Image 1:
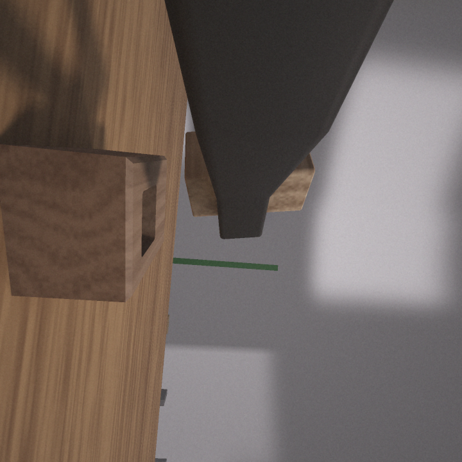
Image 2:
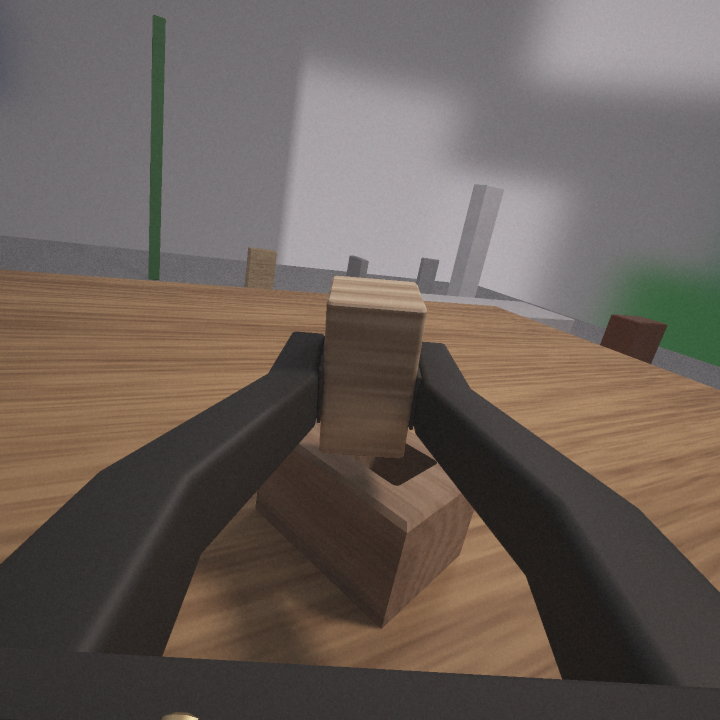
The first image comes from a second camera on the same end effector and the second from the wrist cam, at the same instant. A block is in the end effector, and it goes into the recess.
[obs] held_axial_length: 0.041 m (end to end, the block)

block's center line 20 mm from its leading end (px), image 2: [368, 368]
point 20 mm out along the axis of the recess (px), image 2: [403, 399]
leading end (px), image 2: [361, 431]
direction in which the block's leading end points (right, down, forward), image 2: [-0.08, 0.89, 0.45]
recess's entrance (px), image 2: [390, 456]
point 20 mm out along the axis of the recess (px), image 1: [203, 223]
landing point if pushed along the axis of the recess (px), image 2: [353, 472]
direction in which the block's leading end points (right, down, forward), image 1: [-1.00, 0.06, -0.03]
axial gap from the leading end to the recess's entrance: 13.6 mm

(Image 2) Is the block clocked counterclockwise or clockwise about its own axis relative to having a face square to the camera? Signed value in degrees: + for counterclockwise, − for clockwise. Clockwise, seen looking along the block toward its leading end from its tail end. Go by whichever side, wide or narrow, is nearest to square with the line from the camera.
3.3

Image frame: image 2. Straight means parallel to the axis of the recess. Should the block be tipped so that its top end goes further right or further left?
right

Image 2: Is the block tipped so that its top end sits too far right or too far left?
left
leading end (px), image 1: [189, 175]

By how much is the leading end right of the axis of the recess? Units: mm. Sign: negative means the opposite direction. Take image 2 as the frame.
-9.9

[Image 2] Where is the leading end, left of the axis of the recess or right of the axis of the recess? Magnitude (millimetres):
9.9 mm left
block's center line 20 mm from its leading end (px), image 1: [244, 172]
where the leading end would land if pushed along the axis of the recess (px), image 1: [151, 172]

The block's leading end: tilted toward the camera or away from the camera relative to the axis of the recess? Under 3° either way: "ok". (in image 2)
away

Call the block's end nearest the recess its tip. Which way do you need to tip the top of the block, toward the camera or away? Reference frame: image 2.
away
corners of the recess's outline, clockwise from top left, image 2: [340, 449], [385, 431], [439, 462], [396, 487]
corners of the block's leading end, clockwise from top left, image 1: [185, 132], [193, 174], [193, 216], [184, 177]

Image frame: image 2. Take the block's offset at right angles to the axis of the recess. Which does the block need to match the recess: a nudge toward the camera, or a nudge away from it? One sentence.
It needs a nudge away from the camera.

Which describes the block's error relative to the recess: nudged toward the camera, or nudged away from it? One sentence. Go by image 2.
It's nudged toward the camera.
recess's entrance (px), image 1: [149, 218]

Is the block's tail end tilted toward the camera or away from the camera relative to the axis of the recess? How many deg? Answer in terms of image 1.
2.4° toward

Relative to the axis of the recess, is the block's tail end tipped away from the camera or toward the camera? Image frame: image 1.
toward

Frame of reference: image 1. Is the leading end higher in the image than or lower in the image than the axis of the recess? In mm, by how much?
16.7 mm higher

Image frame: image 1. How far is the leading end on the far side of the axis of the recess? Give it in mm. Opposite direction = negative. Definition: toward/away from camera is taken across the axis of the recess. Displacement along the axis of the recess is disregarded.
-2.2

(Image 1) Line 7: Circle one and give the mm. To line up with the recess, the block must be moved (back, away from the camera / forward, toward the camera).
Back, away from the camera, 2.2 mm
